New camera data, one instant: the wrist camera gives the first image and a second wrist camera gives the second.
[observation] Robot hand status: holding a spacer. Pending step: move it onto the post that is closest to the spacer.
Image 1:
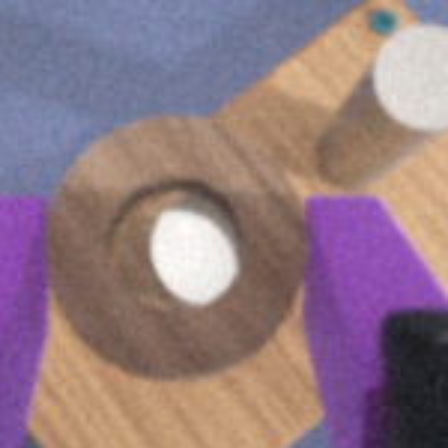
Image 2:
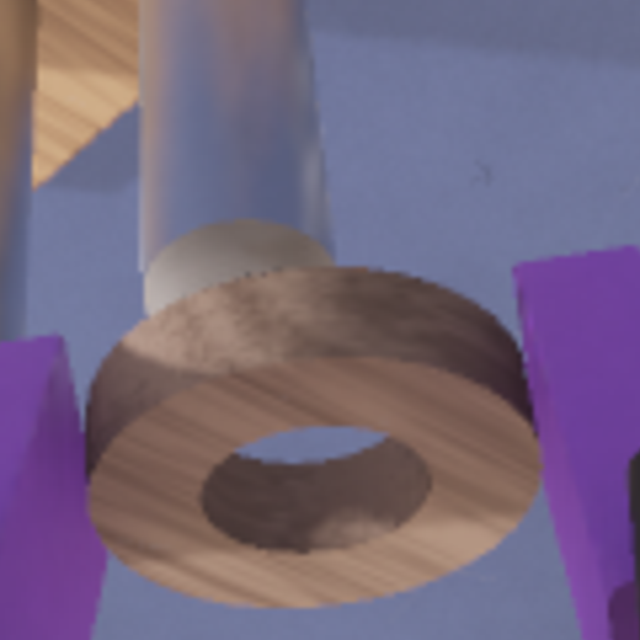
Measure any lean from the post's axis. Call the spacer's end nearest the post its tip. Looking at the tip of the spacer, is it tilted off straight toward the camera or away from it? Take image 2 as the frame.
Toward

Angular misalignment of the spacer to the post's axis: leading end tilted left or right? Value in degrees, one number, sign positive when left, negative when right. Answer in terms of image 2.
0

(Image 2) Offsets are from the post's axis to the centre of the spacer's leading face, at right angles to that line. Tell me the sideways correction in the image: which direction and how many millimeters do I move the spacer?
Left, 3.6 mm

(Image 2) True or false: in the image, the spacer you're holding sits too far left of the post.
False

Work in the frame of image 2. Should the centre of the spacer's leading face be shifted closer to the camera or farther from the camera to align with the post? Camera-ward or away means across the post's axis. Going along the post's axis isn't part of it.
Farther

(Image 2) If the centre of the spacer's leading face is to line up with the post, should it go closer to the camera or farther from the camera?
Farther
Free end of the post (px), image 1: (207, 247)
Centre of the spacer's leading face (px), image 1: (175, 253)
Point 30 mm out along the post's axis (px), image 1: (216, 224)
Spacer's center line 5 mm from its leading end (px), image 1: (175, 244)
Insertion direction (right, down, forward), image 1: [0.00, 0.21, 0.98]
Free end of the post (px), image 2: (241, 290)
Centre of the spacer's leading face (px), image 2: (307, 400)
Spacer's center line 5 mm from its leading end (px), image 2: (314, 470)
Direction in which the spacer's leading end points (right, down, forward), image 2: [-0.08, -0.73, 0.68]
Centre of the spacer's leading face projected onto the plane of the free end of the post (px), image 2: (294, 266)
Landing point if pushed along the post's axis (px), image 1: (175, 260)

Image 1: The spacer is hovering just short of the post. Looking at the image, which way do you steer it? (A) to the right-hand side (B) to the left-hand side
A

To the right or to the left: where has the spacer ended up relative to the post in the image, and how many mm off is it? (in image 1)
To the left, 3.7 mm
